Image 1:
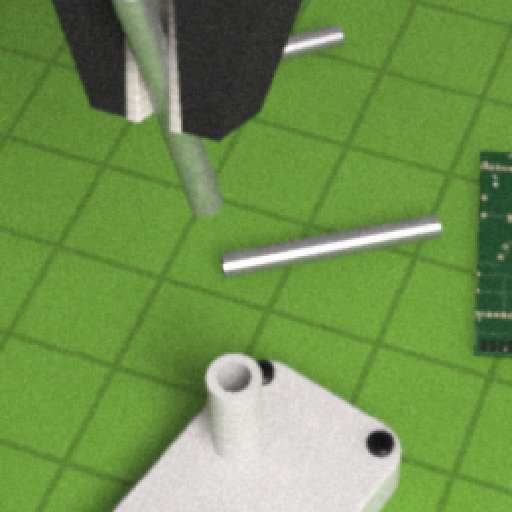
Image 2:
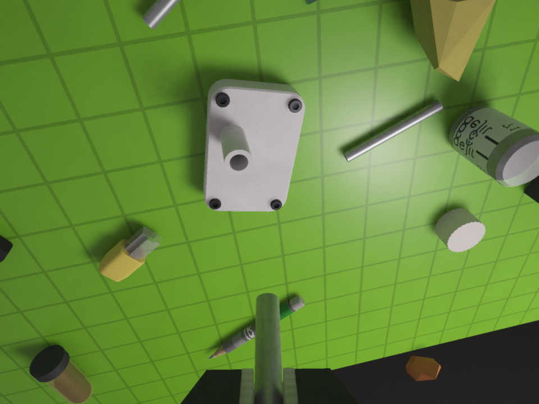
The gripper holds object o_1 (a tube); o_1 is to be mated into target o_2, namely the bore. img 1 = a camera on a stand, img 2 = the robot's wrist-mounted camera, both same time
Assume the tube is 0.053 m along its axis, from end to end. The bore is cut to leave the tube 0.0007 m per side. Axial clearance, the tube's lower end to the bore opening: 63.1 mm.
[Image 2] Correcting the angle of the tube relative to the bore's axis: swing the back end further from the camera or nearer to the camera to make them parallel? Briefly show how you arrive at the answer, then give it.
If it were straight, the tube would be seen about 52° from end-on
It's seen about 56° from end-on
Its back end leans 56 - 52 = 4° further from the camera, so its tip points nearer to the camera
Final answer: Nearer
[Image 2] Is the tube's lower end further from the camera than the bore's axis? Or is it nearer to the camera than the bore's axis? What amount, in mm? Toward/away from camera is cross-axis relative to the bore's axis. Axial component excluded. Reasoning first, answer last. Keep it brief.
Image 2: tip at (267, 299), bore at (238, 162)
Image 1: tip at (206, 202), bore at (233, 377)
Let g be the gap along the axis, d the offset away from image 2's camera, and s the offset to the right in image 2
s ≈ -0.8 mm
In image 2 it looks 36.0 mm out along the axis: 0.49 g + 0.87 d = 36.0
In image 1 it looks 31.0 mm out along the axis: 0.55 g - 0.77 d - 0.33 s = 31.0
Solving: g = 63.6 mm, d = 5.5 mm
Final answer: 5.5 mm further
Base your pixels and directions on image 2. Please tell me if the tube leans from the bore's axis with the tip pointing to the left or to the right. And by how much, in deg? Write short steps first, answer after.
Tip at (267, 299)
20 mm back along its center line: (268, 379)
If it were straight, that would be at (284, 375)
The difference has a component of 16.6 px to the left
At about 4.69 px/mm, that's 16.6 / 4.69 = 3.5 mm
Its back end leans asin(3.5 / 20) = 10° that way, so its tip points to the right
Final answer: 10° right
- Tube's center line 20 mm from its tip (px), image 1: (179, 128)
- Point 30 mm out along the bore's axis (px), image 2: (249, 207)
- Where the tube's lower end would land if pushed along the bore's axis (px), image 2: (239, 174)
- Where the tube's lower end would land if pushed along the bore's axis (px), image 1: (220, 397)
